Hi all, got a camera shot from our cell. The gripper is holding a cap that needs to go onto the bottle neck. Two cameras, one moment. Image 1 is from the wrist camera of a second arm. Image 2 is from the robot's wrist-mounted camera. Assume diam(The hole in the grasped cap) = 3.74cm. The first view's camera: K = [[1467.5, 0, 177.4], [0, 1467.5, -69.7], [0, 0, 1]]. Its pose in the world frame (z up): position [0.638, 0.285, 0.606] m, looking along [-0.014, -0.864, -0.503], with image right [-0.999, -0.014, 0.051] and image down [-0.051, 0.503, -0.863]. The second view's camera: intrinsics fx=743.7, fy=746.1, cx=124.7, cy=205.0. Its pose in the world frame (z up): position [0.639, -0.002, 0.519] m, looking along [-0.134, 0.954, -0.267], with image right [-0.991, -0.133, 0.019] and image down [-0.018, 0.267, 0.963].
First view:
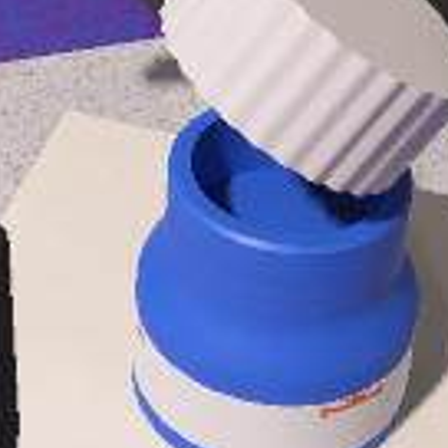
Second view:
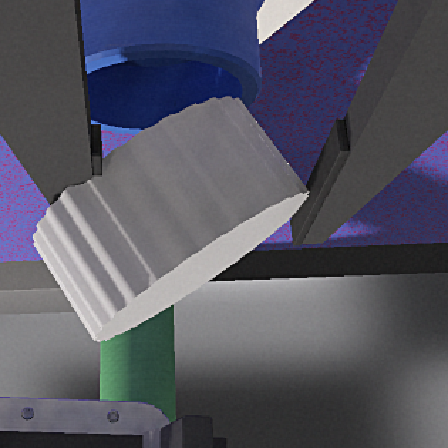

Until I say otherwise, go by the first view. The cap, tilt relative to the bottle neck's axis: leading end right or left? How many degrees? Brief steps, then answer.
Leading end at x=279, y=87
10 mm back along its center line: x=321, y=37
If it were straight, that would be at x=285, y=29
The difference has a component of 36.4 px right
At about 7.16 px/mm, that's 36.4 / 7.16 = 5.1 mm
Its back end leans asin(5.1 / 10) = 31° that way, so its leading end points left
Answer: Left, 31°
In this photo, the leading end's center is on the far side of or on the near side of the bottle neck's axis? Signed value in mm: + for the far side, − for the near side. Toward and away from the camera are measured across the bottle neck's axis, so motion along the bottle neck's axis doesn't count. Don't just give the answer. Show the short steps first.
The first view: leading end at x=279, y=87, bottle neck at x=290, y=165
The second view: leading end at x=140, y=177, bottle neck at x=155, y=97
Let g be the gap along the axis, d the offset away from the first view's camera, and s the offset to the right in the first view
s ≈ -2.8 mm
In the first view it looks 10.7 mm out along the axis: 0.78 g + 0.63 d + 0.01 s = 10.7
In the second view it looks 13.1 mm out along the axis: 0.92 g - 0.38 d + 0.12 s = 13.1
Solving: g = 14.3 mm, d = -0.7 mm
Answer: -0.7
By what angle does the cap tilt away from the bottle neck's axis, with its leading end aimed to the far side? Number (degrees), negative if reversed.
-10
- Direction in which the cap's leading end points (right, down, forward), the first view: [-0.57, 0.75, 0.34]
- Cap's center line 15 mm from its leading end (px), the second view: x=191, y=251
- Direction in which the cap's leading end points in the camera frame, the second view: [-0.54, -0.80, 0.24]
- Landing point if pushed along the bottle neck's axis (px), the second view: x=138, y=98
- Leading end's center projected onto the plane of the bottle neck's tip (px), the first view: x=271, y=166
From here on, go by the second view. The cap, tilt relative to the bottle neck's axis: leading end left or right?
Left
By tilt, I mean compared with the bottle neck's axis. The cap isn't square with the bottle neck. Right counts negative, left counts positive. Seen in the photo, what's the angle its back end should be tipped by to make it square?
32°
